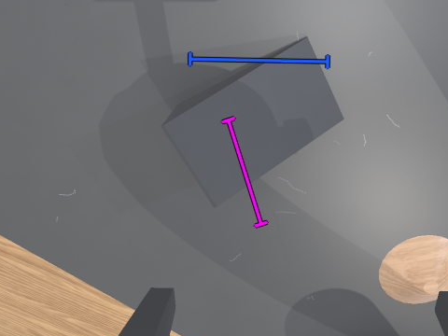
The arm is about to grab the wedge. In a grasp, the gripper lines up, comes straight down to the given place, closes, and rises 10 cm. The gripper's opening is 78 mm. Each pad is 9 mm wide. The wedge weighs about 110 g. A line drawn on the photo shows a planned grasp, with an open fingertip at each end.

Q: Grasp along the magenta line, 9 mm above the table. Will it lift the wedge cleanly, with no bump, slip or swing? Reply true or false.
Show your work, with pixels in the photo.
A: Open fingertips: (228, 120) and (261, 224)
Way in: a finger hits the wedge at (219, 134).
Answer: false
